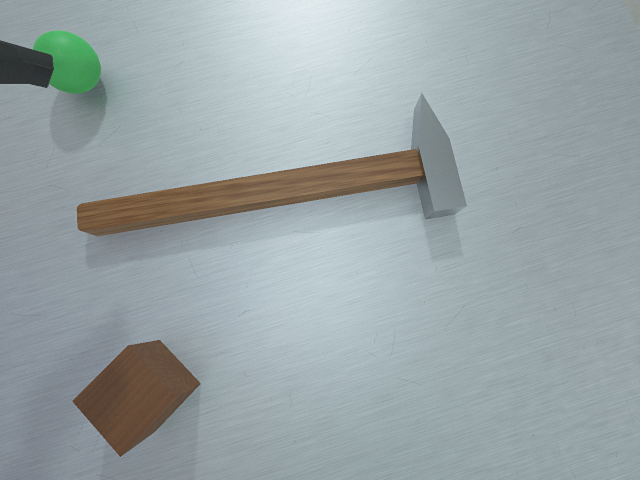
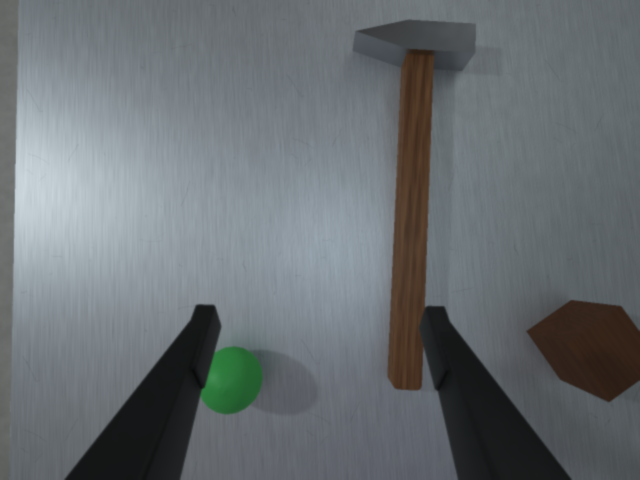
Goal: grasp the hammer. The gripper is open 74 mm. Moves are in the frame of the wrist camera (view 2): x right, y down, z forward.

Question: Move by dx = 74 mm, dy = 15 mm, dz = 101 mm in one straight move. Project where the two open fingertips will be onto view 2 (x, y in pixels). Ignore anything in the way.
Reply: [375, 303] and [486, 304]

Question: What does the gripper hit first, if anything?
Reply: Nothing
